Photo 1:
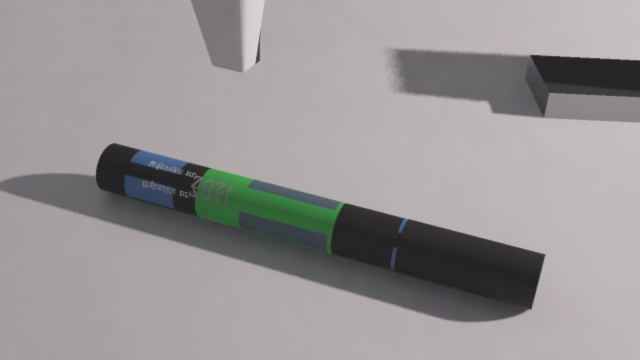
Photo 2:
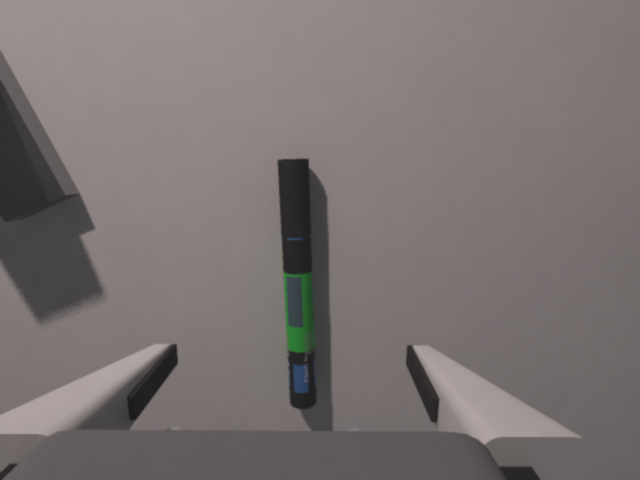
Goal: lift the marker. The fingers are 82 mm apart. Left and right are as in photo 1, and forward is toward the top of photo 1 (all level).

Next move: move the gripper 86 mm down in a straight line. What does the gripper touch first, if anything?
The table
